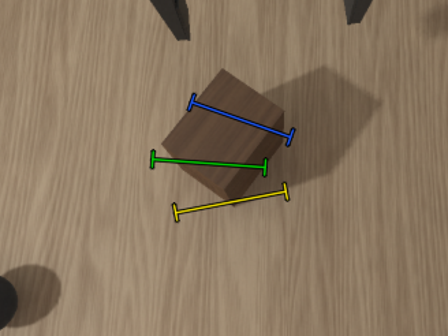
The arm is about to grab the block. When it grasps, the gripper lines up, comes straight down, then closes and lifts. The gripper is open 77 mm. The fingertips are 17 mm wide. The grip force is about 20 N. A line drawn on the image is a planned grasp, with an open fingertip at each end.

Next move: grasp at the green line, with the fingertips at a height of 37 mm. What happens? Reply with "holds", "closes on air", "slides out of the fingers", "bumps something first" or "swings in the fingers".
holds
